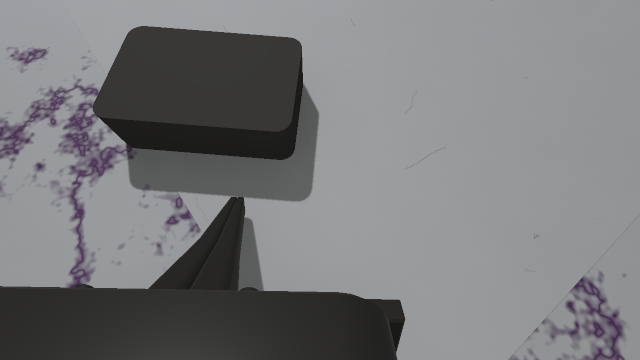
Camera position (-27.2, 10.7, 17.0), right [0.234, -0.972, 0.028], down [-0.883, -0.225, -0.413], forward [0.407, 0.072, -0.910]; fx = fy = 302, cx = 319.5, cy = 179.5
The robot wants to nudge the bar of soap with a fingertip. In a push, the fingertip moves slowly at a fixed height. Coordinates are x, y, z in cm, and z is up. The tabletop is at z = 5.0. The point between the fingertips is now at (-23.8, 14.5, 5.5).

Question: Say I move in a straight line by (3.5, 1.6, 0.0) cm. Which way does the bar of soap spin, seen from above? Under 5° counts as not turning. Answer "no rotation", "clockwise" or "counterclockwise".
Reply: counterclockwise

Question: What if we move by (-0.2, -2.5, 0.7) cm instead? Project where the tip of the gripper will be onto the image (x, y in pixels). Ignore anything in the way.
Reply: (296, 216)
